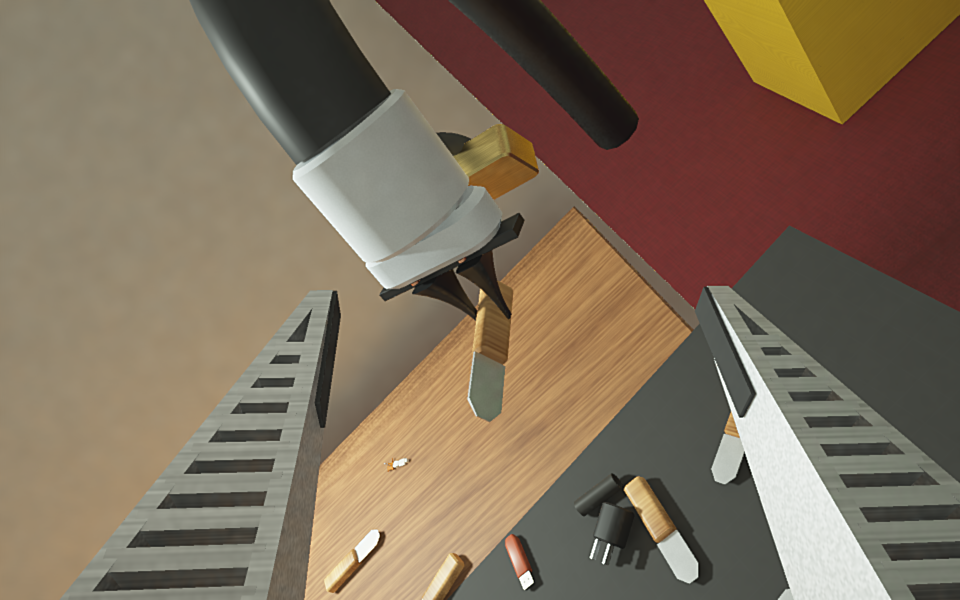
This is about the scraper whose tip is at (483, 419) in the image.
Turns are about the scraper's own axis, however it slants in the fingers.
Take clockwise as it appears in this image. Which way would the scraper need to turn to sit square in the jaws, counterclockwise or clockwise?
clockwise
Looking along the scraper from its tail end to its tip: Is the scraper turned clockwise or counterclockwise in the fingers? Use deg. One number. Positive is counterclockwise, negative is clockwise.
-17
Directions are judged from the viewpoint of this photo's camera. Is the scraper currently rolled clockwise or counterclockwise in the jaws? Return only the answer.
counterclockwise
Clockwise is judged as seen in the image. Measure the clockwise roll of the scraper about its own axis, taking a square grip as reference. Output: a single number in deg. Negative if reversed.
-17
